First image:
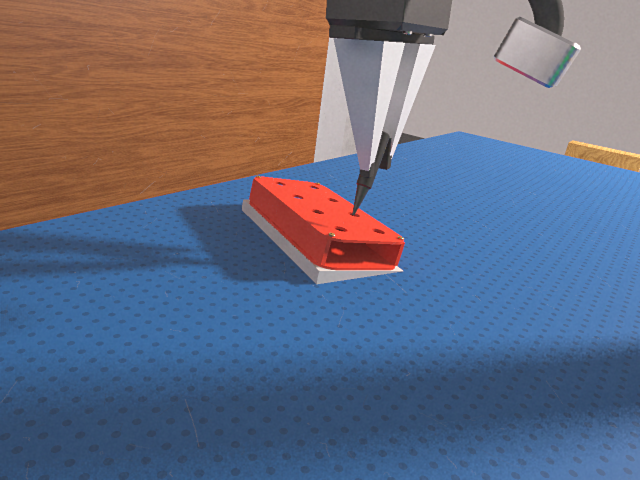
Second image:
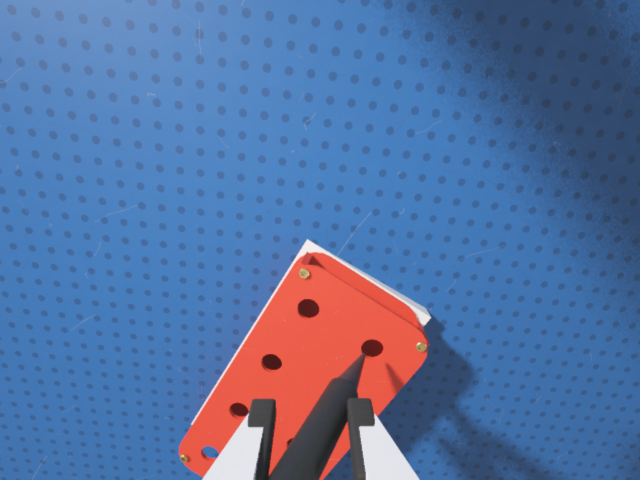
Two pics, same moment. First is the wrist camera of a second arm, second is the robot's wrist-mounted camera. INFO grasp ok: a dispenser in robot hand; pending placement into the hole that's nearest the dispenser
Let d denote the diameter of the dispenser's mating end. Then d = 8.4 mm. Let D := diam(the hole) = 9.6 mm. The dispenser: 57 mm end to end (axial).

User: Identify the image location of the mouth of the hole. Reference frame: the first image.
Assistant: [340, 228]

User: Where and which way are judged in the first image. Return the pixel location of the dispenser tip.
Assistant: [353, 215]

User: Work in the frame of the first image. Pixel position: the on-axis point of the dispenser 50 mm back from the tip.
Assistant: [378, 143]

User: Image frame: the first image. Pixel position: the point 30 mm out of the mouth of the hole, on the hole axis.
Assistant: [352, 185]

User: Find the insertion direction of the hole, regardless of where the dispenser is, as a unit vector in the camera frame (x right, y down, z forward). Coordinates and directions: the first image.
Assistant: [-0.24, 0.92, 0.32]

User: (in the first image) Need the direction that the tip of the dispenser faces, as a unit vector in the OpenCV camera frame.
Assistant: [-0.34, 0.94, -0.02]

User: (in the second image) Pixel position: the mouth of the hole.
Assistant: [372, 349]

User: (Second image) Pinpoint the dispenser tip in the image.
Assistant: [363, 354]

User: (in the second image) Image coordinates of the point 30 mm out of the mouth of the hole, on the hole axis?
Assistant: [377, 403]

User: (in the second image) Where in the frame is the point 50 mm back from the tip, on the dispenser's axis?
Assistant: [295, 476]

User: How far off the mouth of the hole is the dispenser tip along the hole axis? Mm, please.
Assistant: 10.8 mm

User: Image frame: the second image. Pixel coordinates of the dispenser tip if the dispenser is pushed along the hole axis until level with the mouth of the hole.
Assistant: [363, 339]

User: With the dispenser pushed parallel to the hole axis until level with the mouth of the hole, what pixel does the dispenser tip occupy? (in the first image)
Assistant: [348, 230]

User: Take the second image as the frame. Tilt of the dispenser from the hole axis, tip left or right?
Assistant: right

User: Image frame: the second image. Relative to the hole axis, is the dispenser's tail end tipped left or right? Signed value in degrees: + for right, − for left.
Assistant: -21

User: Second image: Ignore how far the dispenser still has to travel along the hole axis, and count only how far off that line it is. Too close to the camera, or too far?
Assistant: Too close.

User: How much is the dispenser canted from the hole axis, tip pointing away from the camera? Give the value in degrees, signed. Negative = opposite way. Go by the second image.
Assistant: -2

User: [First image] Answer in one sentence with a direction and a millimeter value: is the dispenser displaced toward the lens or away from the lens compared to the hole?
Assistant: It is displaced 2.1 mm away from the lens.

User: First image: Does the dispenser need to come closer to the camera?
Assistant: Yes.
